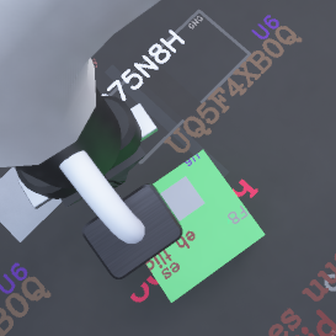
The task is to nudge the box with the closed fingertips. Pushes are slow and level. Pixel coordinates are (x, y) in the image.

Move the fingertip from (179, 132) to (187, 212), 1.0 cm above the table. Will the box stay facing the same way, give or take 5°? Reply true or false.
true
